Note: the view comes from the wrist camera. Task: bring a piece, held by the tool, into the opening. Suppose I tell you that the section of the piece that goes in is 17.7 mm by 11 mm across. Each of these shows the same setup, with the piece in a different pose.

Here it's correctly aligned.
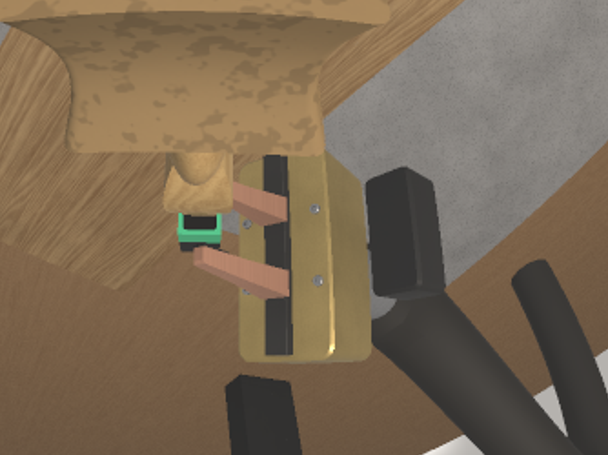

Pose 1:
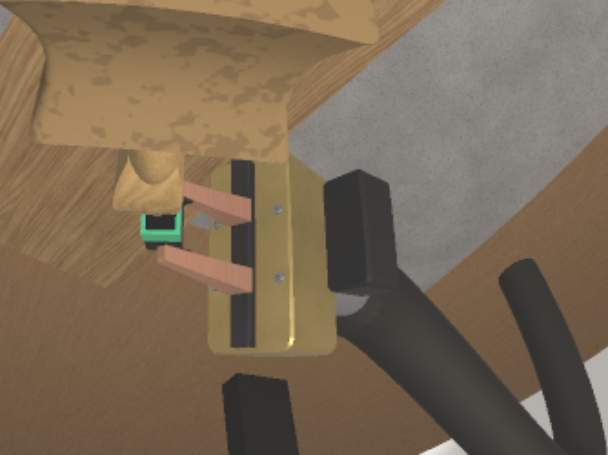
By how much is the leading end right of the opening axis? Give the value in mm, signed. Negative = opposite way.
-4.0
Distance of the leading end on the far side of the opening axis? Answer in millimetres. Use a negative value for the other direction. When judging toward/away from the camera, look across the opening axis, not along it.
-3.7
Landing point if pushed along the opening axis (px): [153, 219]

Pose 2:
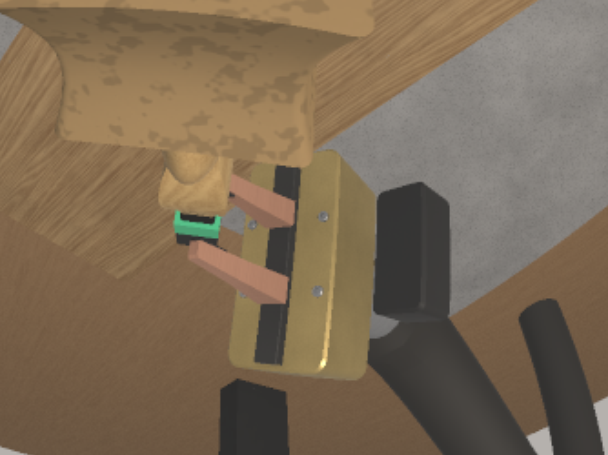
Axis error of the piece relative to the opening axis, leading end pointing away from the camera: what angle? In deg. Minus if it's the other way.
0
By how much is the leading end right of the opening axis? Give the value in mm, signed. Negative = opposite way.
-0.1
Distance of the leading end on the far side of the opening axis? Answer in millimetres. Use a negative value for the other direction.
0.0
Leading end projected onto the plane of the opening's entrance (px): [200, 197]

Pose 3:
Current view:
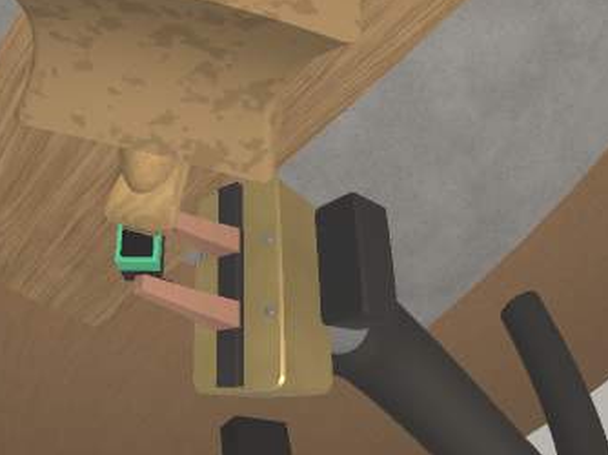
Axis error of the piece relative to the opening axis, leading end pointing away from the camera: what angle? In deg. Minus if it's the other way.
+4
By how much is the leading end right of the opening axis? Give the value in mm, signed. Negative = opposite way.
+5.0
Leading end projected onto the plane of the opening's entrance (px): [152, 232]
